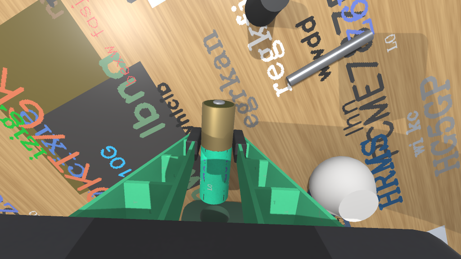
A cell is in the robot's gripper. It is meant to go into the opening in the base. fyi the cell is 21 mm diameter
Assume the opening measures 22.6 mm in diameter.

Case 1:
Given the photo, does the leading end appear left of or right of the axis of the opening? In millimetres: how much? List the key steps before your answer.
Leading end at (213, 195), opening at (214, 215)
Gap along the axis ≈ 17.5 mm
Pushed straight in, it lands at (212, 213)
Its miss has a component of 2.1 px left
Scale that way ≈ 1.31 px/mm
Offset = 2.1 / 1.31 = 1.6 mm
Final answer: Left, 1.6 mm
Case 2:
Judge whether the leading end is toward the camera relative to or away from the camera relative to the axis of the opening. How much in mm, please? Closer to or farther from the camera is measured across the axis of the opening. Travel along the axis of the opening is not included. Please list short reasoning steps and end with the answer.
Leading end at (213, 195), opening at (214, 215)
Gap along the axis ≈ 17.5 mm
Pushed straight in, it lands at (212, 213)
Its miss has a component of 1.5 px away from the camera
Scale that way ≈ 0.95 px/mm
Offset = 1.5 / 0.95 = 1.6 mm
Final answer: Away, 1.6 mm
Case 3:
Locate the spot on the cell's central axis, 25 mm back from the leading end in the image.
(215, 165)
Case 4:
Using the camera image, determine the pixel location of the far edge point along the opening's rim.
(215, 205)
